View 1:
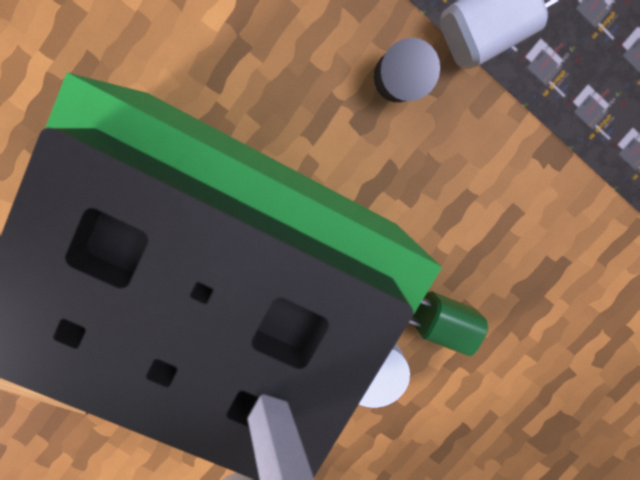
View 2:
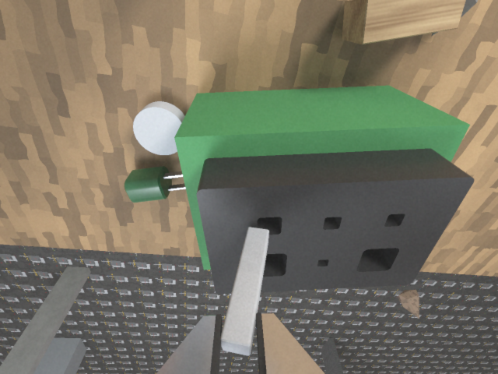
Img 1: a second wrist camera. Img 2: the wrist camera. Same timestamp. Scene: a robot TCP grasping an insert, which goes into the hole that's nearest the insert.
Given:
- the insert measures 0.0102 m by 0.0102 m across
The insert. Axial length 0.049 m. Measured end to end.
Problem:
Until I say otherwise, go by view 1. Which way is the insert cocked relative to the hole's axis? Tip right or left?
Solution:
left
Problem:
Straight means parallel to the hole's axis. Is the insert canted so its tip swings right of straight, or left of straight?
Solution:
Left
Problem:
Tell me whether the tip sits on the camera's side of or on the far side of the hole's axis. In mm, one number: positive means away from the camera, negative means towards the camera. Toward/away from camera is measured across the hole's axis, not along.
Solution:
-1.7
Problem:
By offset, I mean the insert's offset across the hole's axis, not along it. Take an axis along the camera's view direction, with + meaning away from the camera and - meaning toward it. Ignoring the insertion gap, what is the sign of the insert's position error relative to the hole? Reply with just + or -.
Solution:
-
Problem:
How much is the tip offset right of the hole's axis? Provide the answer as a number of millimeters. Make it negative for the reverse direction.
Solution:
6.4
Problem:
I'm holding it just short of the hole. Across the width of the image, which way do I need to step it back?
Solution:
To the left.
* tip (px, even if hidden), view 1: (267, 410)
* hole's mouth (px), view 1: (248, 409)
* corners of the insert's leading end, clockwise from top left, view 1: (262, 394), (286, 402), (273, 425), (248, 418)
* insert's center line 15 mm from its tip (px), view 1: (276, 442)
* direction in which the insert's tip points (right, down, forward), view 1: [-0.28, -0.27, 0.92]
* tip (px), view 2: (258, 234)
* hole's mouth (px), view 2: (269, 226)
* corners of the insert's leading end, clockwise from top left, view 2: (248, 226), (268, 229), (267, 241), (249, 239)
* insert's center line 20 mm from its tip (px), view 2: (250, 271)
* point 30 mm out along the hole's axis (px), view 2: (277, 282)
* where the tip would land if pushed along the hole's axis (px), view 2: (258, 232)
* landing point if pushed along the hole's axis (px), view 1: (268, 407)
